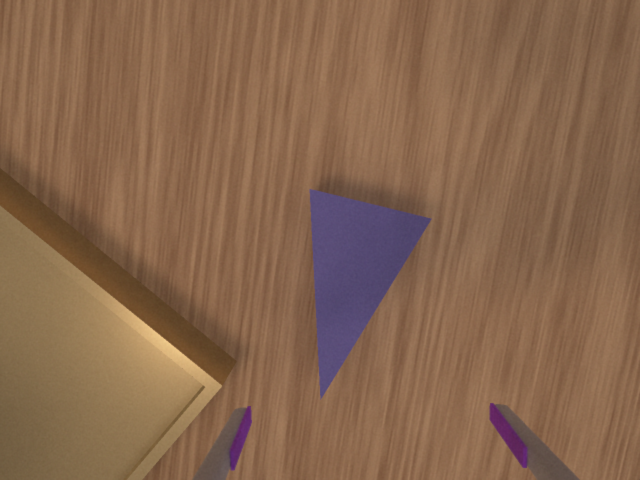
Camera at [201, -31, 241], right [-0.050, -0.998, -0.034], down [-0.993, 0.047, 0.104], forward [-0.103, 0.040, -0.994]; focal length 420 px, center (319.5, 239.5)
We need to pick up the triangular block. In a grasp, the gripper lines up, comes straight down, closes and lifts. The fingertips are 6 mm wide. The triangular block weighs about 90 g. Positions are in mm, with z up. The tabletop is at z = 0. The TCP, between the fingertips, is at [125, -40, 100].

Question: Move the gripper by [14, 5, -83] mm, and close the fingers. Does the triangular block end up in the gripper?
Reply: Yes

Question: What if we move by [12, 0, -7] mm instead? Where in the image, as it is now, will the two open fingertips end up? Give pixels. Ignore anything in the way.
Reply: [252, 373] and [482, 370]

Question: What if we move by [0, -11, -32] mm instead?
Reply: [290, 374] and [486, 371]

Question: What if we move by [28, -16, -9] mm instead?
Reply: [295, 328] and [525, 323]
